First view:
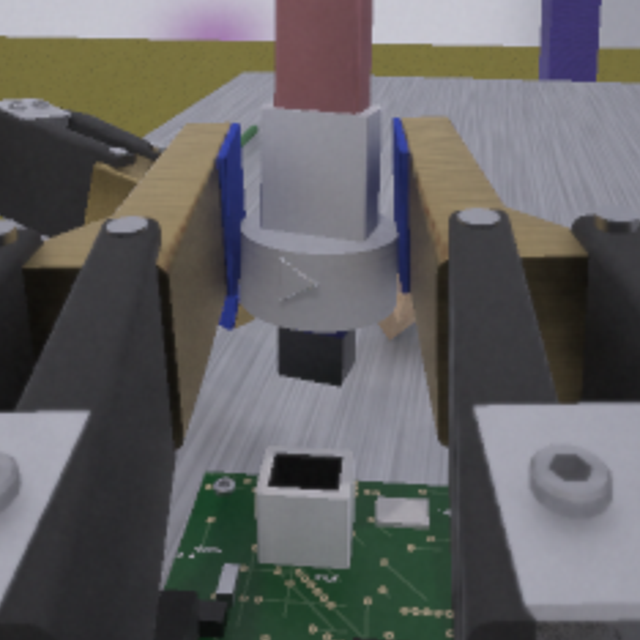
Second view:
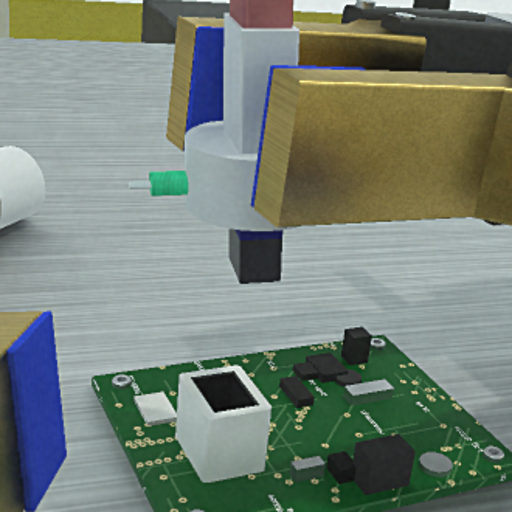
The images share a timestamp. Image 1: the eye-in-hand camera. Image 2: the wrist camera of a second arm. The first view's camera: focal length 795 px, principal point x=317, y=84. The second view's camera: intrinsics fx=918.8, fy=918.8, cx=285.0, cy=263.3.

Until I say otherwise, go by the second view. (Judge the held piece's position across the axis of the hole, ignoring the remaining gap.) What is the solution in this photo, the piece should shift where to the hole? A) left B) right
A
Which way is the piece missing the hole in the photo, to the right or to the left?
It's missing it to the right.
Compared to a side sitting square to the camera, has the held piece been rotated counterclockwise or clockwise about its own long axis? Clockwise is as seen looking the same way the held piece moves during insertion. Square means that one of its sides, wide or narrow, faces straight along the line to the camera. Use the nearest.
Counterclockwise
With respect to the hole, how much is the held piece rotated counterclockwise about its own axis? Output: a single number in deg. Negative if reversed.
-12.4
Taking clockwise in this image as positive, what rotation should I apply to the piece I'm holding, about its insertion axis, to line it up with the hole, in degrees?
-12.4°
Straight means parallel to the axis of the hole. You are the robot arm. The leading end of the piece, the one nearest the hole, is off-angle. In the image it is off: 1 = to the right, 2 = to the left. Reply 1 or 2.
1
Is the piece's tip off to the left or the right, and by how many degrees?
The right, 3.7°
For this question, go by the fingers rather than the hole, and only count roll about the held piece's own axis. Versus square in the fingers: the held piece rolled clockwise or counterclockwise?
Clockwise
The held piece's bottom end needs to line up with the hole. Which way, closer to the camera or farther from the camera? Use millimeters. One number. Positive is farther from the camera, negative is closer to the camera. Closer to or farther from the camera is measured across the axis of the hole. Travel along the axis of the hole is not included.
-4.9
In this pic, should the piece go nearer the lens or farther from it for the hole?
Nearer
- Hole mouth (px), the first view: x=306, y=471
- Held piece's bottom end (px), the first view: x=316, y=370
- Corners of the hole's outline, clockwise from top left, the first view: x=276, y=454, x=340, y=457, x=337, y=489, x=269, y=485
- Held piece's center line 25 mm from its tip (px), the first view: x=319, y=233
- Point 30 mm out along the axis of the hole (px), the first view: x=303, y=325
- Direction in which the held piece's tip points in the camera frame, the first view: [-0.02, 0.99, 0.15]
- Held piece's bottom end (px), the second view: x=254, y=270
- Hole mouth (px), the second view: x=224, y=391
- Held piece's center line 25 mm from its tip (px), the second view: x=257, y=144
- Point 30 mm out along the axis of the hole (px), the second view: x=236, y=252
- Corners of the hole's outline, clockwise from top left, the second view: x=193, y=378, x=233, y=372, x=257, y=404, x=215, y=411
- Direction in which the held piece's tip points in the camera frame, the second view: [-0.04, 0.91, 0.40]
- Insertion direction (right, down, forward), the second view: [-0.10, 0.91, 0.40]
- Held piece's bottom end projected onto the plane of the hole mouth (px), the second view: x=243, y=379
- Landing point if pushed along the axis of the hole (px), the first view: x=318, y=492
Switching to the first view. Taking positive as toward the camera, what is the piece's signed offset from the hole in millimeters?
+5.6 mm
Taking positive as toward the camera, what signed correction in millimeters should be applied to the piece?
-5.6 mm
